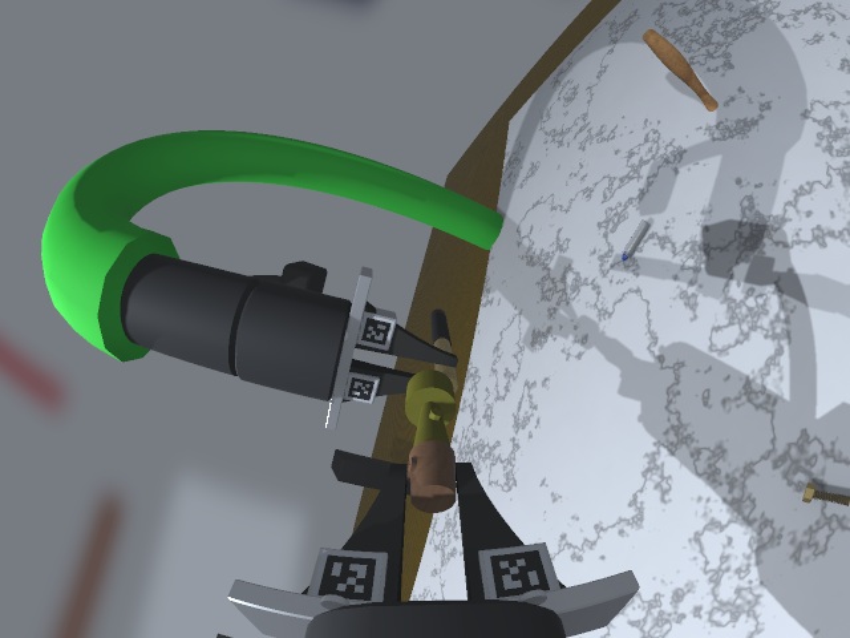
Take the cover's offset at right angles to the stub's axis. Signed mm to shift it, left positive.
-8.4 mm

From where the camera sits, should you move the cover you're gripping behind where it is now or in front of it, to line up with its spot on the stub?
Behind

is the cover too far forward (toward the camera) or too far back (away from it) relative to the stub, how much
too far forward, 5.4 mm
